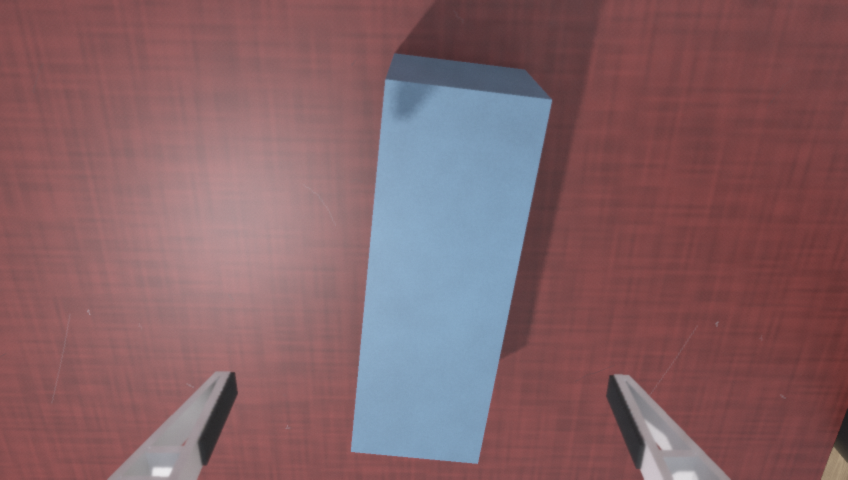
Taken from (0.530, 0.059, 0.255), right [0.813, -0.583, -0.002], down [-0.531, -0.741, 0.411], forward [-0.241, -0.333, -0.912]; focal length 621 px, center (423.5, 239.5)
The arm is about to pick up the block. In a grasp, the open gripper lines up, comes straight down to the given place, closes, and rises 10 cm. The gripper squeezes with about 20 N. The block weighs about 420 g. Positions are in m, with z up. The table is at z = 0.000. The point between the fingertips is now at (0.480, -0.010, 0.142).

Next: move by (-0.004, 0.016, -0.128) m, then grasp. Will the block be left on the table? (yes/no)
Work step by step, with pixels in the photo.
Open fingertips: (290, 162) and (494, 164)
Their height above the table: 0.014 m
Way in: a finger hits the block at (507, 211).
Answer: yes

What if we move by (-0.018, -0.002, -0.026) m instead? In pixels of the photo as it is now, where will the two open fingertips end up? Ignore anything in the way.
(220, 360) and (527, 362)

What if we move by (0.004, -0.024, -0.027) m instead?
(334, 374) and (636, 376)

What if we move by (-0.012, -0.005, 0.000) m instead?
(213, 420) and (572, 423)

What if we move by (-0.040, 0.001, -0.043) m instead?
(175, 352) and (448, 354)

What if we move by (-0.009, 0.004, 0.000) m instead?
(194, 389) and (562, 392)

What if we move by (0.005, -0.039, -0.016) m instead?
(369, 434) and (681, 436)
